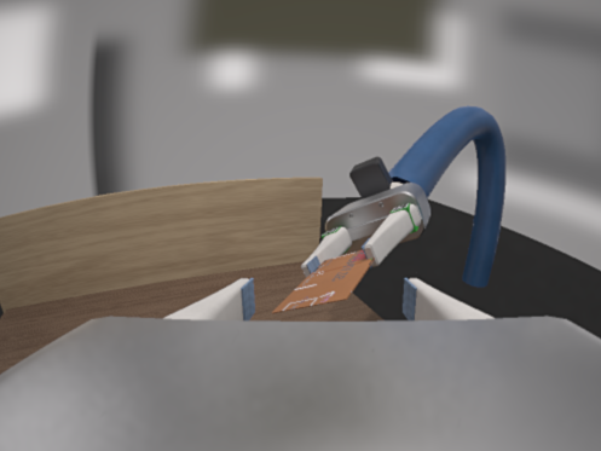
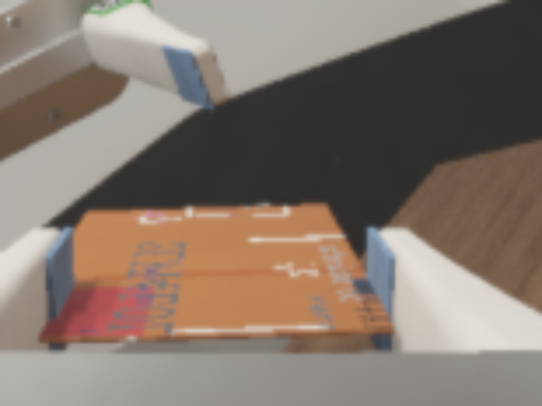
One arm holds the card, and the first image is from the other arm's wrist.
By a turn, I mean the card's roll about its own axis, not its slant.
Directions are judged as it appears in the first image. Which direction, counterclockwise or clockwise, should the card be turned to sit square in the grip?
counterclockwise
